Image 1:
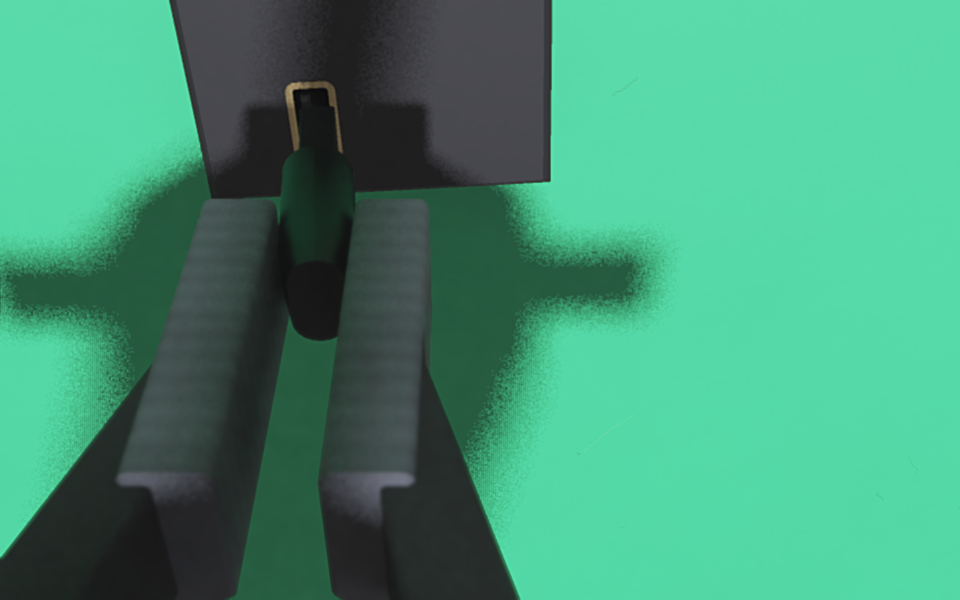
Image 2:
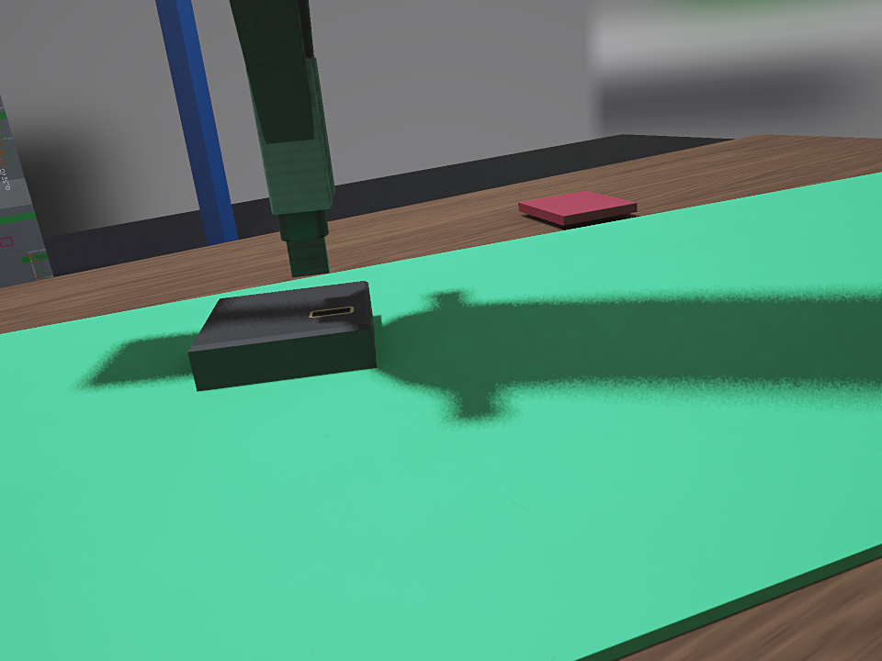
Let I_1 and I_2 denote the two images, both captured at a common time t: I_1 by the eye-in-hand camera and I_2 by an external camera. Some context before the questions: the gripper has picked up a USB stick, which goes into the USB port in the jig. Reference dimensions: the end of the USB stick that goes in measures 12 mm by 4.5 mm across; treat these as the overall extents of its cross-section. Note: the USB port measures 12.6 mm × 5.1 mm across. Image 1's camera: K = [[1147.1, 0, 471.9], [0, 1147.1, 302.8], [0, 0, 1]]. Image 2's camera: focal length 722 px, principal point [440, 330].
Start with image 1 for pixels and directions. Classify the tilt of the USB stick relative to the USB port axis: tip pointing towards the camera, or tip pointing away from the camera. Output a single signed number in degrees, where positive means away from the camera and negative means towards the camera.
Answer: 0.8

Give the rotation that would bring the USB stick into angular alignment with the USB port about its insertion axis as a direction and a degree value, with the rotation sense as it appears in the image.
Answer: anticlockwise 2.0 deg

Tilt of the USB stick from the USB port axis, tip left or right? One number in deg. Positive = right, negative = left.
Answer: -2.6

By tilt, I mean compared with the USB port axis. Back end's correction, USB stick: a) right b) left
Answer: b

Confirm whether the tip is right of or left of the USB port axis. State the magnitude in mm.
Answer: 1.1 mm right

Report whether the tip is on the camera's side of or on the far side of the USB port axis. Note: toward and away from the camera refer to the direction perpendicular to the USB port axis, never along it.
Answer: camera's side

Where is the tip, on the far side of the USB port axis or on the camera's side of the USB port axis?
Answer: camera's side
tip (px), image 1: [321, 145]
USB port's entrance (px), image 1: [315, 126]
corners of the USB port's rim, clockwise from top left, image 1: [291, 88], [327, 87], [337, 162], [302, 164]
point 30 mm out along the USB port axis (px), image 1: [300, 250]
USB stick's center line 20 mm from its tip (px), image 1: [319, 232]
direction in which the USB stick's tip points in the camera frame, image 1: [-0.09, -0.63, 0.77]
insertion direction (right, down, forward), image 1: [-0.04, -0.63, 0.77]
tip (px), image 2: [311, 274]
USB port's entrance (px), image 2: [331, 312]
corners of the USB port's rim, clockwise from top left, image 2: [312, 312], [350, 307], [350, 312], [312, 317]
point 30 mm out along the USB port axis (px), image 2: [317, 222]
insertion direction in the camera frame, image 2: [0.09, 0.93, 0.35]
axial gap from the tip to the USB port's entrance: 13.1 mm
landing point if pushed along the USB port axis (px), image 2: [317, 311]
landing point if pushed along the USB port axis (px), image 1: [326, 96]

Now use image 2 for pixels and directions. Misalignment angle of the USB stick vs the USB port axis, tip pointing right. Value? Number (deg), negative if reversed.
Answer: 0.0
